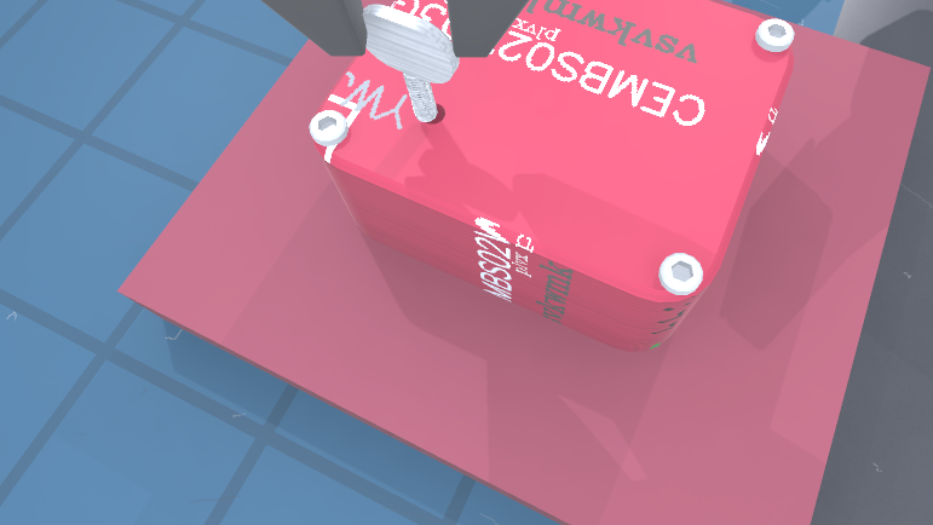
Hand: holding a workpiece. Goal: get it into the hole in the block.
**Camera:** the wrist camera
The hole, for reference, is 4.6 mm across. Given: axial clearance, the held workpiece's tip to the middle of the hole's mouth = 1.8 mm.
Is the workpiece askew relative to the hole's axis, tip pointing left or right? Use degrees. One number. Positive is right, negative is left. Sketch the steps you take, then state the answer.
Tip at (426, 113)
20 mm back along its center line: (404, 34)
If it were straight, that would be at (409, 34)
The difference has a component of 4.3 px left
At about 6.76 px/mm, that's 4.3 / 6.76 = 0.6 mm
Its upper end leans asin(0.6 / 20) = 2° that way, so its tip points right
Answer: 2
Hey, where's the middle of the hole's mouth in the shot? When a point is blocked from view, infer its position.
(432, 113)
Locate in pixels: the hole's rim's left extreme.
(420, 116)
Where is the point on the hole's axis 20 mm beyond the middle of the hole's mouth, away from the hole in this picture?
(416, 36)
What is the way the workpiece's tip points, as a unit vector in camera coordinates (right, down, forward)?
[0.06, 0.42, 0.91]
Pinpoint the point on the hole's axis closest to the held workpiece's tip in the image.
(431, 107)
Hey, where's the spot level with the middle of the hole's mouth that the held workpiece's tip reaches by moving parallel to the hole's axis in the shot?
(427, 119)
